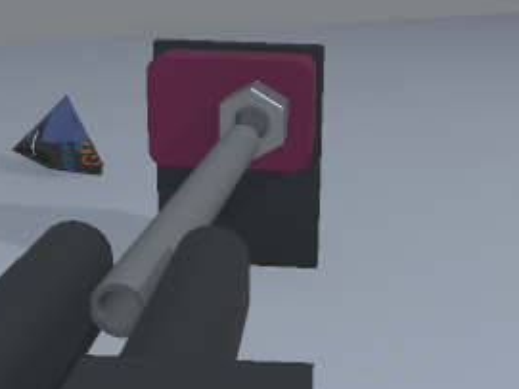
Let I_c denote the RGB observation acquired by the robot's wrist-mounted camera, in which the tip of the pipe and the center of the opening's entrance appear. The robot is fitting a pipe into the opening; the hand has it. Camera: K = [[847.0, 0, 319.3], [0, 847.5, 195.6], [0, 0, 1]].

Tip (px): (241, 142)
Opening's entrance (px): (250, 125)
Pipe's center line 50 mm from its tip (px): (192, 209)
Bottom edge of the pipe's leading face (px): (242, 160)
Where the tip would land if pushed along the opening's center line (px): (255, 120)
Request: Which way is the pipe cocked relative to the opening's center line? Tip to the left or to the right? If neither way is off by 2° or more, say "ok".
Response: Right
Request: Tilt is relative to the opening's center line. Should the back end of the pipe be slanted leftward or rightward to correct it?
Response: It should be slanted rightward.
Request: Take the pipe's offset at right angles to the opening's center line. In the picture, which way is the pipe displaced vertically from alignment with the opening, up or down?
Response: Up
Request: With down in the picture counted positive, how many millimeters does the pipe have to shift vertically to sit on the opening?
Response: 1.5 mm
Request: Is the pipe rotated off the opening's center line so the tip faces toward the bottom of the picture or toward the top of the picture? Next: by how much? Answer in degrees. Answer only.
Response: Up, 1°
